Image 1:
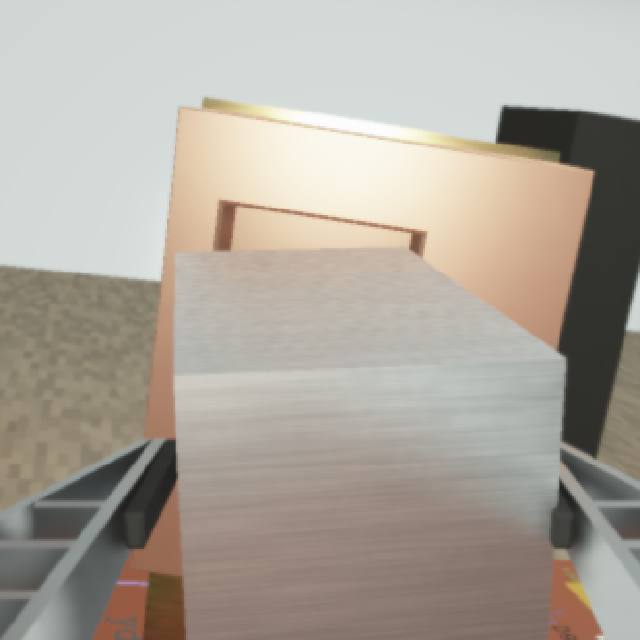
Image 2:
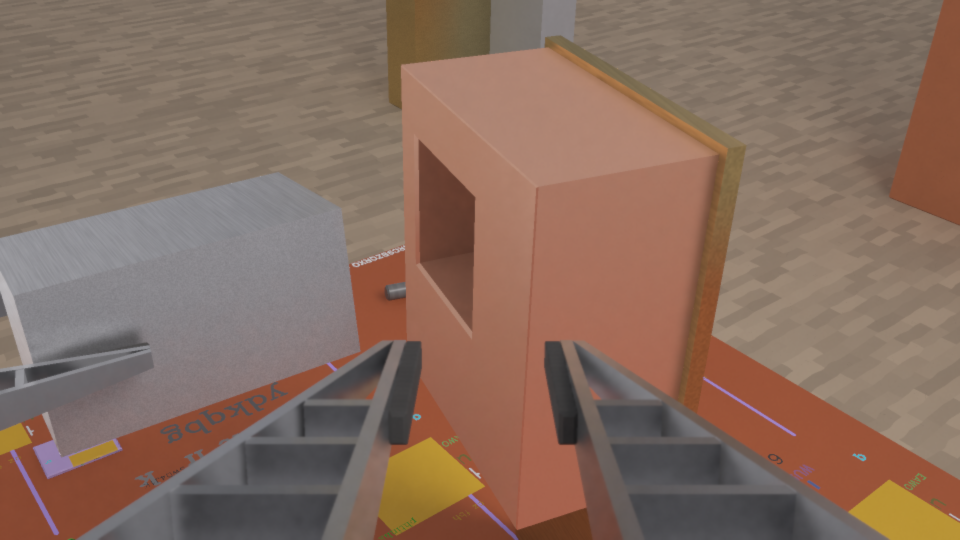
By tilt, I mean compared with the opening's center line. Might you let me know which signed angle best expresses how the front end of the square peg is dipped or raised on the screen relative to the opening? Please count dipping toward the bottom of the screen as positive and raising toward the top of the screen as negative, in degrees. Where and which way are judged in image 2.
-5°
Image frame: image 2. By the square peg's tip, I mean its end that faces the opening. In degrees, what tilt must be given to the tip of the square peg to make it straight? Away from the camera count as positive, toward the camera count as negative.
-8°
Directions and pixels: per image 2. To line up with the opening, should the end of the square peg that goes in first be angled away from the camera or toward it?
toward
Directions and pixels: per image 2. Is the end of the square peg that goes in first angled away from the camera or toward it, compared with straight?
away
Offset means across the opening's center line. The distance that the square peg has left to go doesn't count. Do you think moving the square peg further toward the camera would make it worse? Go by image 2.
No
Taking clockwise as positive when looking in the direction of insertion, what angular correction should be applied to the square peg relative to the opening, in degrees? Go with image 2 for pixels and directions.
9°
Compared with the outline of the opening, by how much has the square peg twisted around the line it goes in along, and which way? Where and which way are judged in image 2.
Anticlockwise, 9°.
